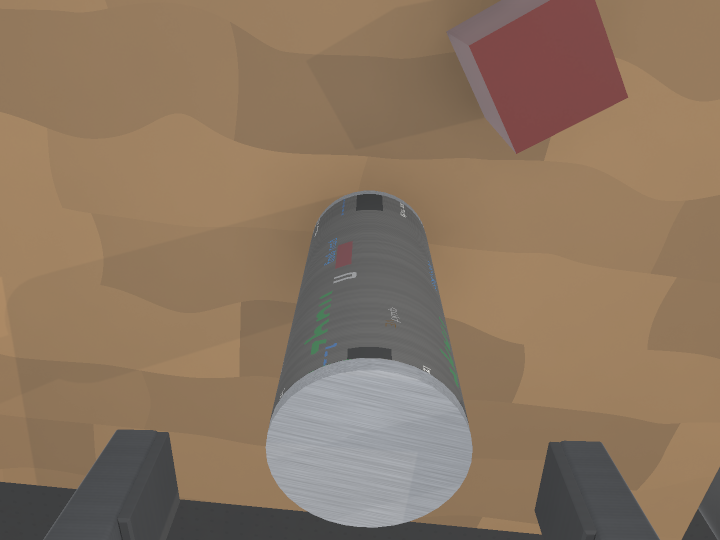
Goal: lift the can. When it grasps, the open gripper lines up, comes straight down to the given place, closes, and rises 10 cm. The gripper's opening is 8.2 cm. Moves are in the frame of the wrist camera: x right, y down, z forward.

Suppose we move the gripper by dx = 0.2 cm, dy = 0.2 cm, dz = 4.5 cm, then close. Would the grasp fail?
No.
